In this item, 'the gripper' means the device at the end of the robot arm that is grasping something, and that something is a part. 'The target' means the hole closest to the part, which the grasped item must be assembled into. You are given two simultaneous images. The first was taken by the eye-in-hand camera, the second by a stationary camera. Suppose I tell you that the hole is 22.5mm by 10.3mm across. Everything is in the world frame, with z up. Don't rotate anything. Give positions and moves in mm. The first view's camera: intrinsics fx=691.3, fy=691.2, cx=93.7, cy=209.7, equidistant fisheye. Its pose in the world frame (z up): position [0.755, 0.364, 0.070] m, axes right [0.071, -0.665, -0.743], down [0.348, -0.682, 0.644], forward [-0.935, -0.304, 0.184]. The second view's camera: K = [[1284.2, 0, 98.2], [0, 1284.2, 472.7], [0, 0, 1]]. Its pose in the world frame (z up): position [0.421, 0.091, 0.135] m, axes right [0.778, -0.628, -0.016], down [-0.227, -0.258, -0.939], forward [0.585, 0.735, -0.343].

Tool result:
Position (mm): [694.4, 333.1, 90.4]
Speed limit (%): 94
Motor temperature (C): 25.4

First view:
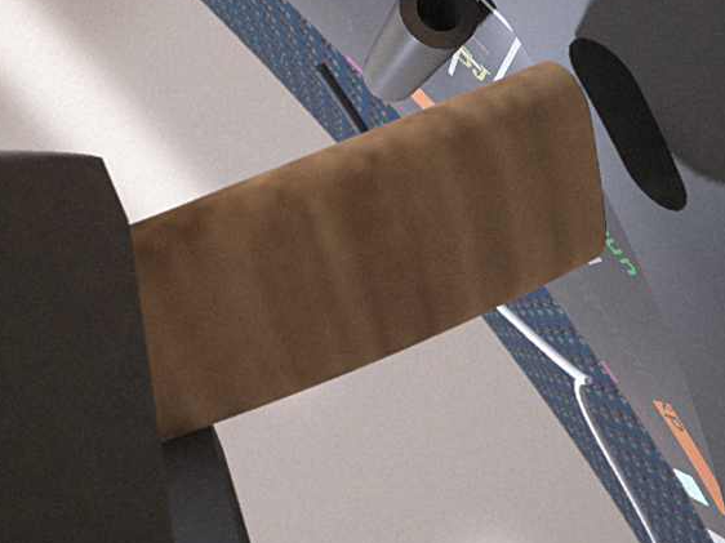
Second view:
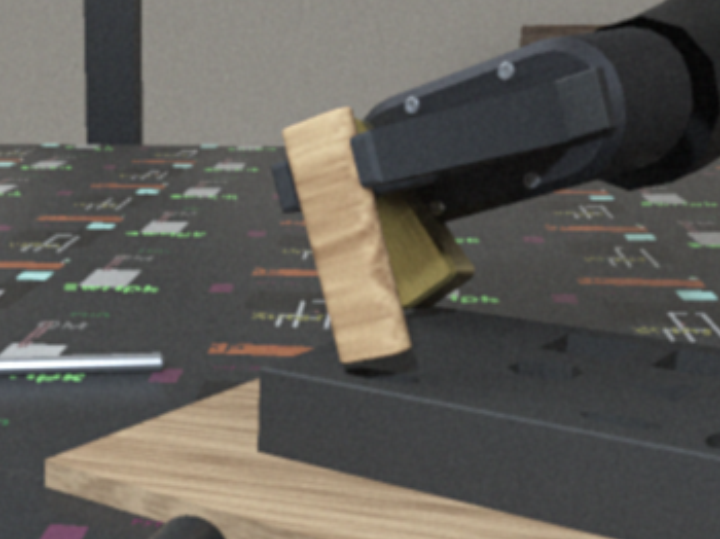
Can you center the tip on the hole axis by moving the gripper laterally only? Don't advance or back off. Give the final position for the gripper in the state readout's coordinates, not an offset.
[697.6, 333.4, 90.4]
